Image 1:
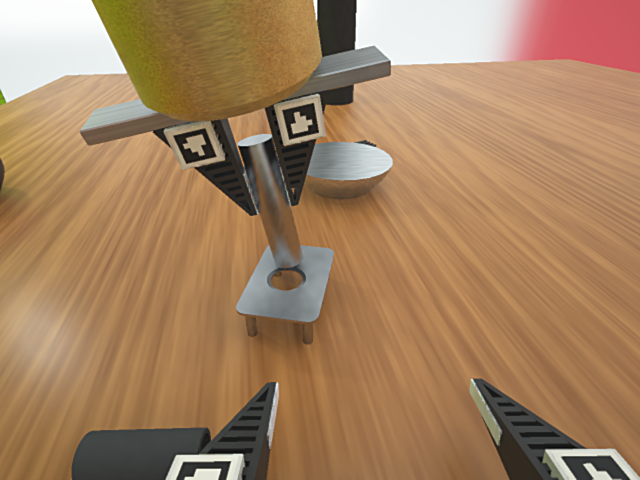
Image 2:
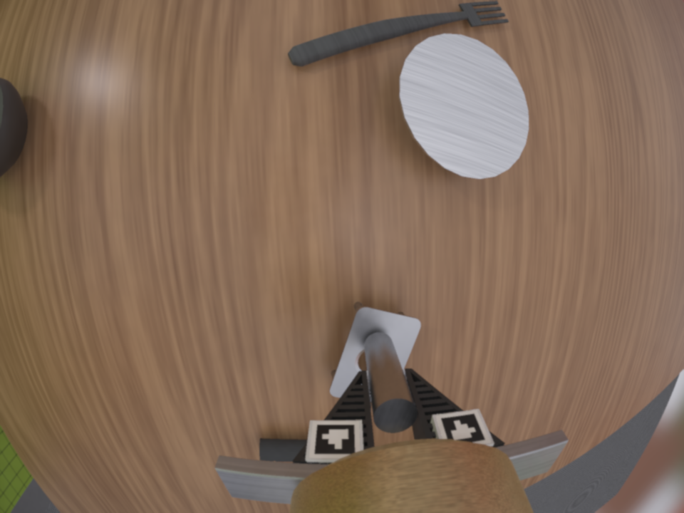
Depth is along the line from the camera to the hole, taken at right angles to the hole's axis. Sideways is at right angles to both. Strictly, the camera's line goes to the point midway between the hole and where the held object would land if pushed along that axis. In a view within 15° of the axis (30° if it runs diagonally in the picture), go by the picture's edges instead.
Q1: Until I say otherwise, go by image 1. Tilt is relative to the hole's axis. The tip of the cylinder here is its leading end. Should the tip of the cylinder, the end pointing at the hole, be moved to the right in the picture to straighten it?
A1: No
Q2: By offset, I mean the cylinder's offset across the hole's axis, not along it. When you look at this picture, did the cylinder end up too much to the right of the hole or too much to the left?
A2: right
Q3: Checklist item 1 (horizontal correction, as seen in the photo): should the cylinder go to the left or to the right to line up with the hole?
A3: Left
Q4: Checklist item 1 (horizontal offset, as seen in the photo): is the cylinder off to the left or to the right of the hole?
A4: Right
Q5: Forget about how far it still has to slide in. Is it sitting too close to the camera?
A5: No
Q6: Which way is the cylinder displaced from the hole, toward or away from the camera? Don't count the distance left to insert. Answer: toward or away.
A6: away
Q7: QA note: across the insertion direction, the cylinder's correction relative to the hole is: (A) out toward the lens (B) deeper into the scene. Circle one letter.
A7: A
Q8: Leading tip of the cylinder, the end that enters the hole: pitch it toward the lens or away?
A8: Away
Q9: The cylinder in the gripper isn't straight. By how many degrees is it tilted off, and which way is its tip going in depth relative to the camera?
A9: 3°, tip toward the camera
